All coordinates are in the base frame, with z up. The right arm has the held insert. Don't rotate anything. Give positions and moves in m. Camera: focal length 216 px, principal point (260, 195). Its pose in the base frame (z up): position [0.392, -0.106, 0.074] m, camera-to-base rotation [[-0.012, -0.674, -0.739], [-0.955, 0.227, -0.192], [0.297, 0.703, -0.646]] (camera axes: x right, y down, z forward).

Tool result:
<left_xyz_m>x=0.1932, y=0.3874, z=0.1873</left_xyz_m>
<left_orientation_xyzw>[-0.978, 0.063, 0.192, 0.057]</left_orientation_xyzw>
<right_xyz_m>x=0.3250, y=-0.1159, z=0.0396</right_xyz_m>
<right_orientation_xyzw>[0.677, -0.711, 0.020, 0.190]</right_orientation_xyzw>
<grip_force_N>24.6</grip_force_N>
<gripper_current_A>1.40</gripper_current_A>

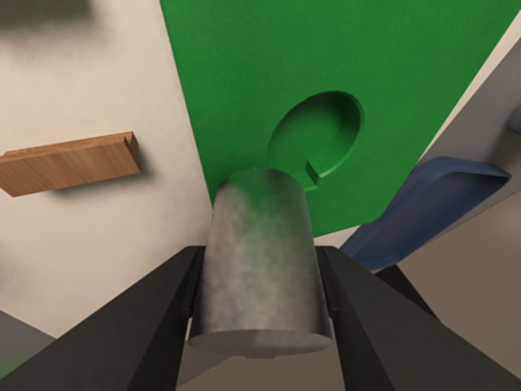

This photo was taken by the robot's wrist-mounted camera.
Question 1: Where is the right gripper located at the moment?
x=0.3250, y=-0.1159, z=0.0396
